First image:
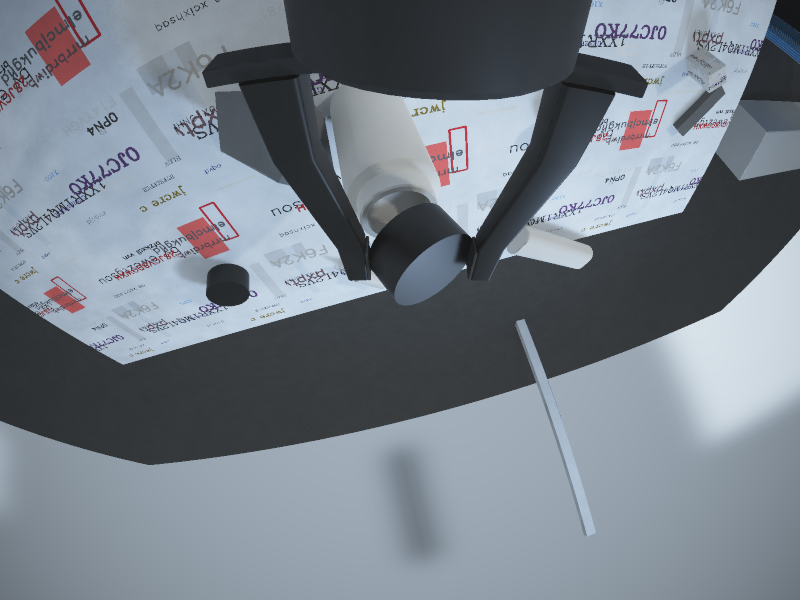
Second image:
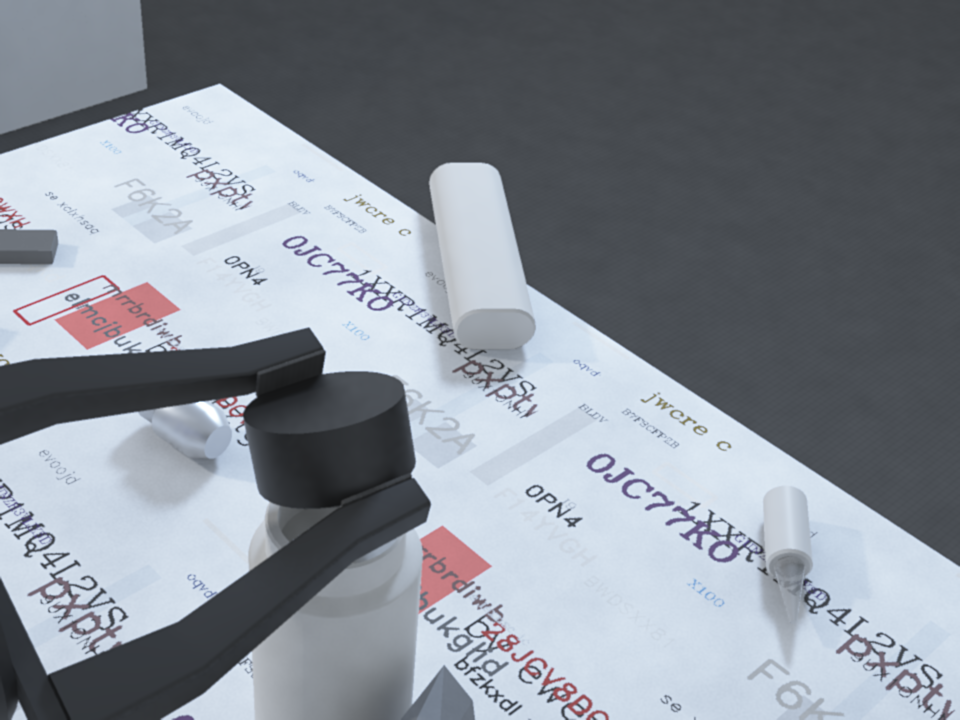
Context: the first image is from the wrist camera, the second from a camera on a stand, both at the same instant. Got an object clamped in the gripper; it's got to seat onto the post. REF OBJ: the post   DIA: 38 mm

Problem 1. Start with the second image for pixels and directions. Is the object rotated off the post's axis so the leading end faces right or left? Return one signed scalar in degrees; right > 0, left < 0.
10
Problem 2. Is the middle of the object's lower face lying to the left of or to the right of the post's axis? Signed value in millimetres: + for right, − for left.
0.0
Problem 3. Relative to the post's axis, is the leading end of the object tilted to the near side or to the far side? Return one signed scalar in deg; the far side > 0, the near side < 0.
-19
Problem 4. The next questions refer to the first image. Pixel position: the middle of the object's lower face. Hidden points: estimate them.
(407, 239)
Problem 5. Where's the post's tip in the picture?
(400, 215)
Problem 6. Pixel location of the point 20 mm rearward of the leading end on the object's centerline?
(434, 270)
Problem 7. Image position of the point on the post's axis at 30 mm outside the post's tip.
(415, 266)
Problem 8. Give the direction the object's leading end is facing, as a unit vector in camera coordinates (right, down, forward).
[-0.56, -0.72, 0.41]
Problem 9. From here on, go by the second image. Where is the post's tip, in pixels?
(336, 515)
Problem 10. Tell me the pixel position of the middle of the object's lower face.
(337, 473)
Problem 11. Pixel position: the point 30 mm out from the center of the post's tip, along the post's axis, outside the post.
(337, 430)
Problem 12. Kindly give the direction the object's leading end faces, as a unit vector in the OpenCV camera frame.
[0.13, 0.93, 0.33]
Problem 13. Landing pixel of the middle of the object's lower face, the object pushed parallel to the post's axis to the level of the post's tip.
(336, 515)
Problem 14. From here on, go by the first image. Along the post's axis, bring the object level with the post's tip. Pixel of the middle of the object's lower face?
(400, 215)
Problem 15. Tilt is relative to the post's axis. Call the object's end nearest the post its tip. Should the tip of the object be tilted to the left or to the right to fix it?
The tip should be tilted to the right.
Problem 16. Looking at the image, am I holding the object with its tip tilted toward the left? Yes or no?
Yes
